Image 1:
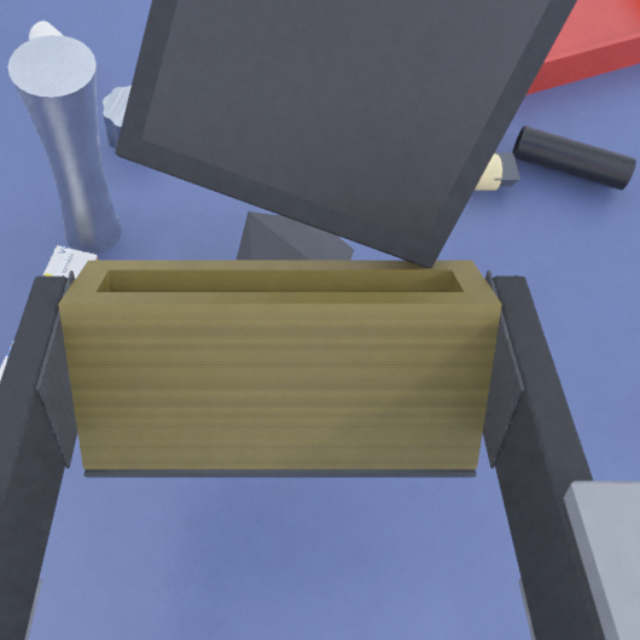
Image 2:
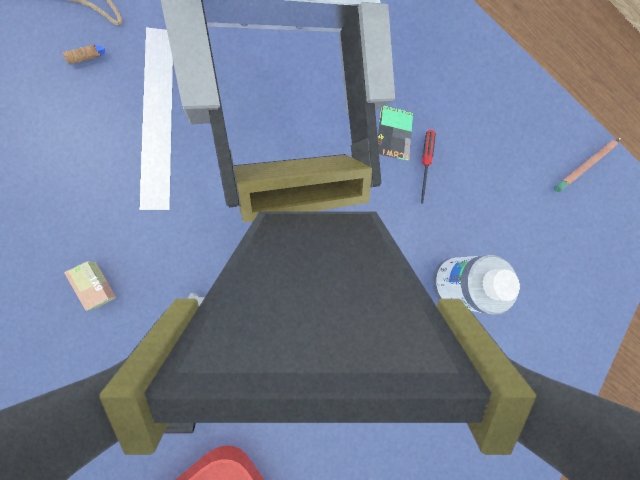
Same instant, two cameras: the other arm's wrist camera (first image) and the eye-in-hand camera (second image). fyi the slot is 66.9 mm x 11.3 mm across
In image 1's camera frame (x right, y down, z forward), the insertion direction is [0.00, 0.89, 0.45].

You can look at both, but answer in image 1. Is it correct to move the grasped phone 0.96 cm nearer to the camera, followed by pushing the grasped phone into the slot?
No. Swing the grasped phone's rear end 20.0 degrees to the left and 7.5 degrees further from the camera, pivoting on its leading end. Then make that move, and slide it straight in.
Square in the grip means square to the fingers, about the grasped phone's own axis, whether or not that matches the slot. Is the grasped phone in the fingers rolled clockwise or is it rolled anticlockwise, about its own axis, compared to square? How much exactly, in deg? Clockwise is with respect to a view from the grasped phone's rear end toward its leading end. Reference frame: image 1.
0.0 degrees
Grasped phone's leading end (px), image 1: [278, 207]
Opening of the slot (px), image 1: [280, 280]
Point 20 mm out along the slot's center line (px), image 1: [280, 174]
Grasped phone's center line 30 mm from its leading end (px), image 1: [338, 54]
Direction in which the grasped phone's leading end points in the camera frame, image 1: [-0.34, 0.77, 0.53]
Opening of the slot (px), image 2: [310, 194]
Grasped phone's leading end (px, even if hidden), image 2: [317, 217]
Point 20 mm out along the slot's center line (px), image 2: [323, 207]
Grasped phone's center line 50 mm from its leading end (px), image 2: [317, 259]
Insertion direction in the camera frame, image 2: [-0.35, -0.46, 0.81]
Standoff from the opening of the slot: 1.13 cm
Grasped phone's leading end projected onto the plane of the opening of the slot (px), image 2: [311, 210]
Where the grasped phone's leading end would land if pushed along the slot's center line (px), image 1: [278, 262]
